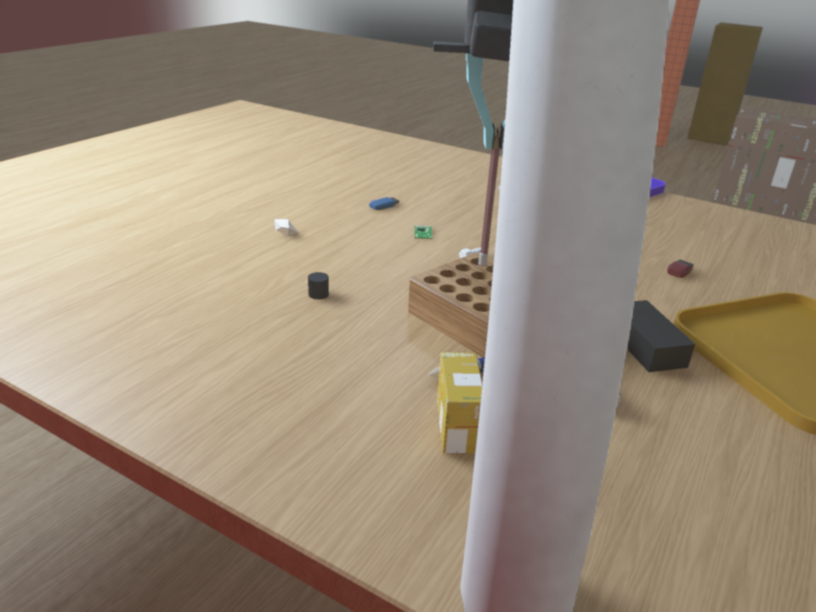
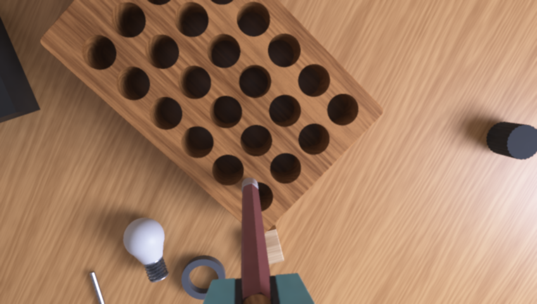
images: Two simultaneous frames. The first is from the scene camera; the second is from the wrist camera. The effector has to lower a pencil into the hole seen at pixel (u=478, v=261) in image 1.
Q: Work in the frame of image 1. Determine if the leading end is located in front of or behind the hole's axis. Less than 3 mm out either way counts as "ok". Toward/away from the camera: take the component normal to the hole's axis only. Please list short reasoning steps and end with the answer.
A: Image 1: leading end at [482, 264], hole at [478, 261]
Image 2: leading end at [249, 184], hole at [257, 197]
Let g be the gap along the axis, d the offset away from image 1's camera, and s the offset to the right in image 1
s ≈ 4.4 mm
In image 1 it looks -2.7 mm out along the axis: 0.9 g + 0.44 d = -2.7
In image 2 it looks -6.8 mm out along the axis: 0.27 g + 0.95 d - 0.18 s = -6.8
Solving: g = 0.1 mm, d = -6.4 mm
=> in front

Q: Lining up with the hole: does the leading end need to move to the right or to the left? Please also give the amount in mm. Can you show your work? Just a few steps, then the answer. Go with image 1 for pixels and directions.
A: Leading end at [482, 264], hole at [478, 261]
Gap along the axis ≈ 0.2 mm
Pushed straight in, it lands at [482, 265]
Its miss has a component of 4.6 px to the right
Scale that way ≈ 1.04 px/mm
Offset = 4.6 / 1.04 = 4.4 mm
=> left, 4.4 mm
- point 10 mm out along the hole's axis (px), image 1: [479, 252]
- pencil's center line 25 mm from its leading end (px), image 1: [485, 241]
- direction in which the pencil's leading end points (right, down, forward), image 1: [-0.05, 0.87, 0.50]
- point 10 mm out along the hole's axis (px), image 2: [258, 202]
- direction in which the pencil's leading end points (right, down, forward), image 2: [-0.07, -0.16, 0.98]
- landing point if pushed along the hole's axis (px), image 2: [249, 184]
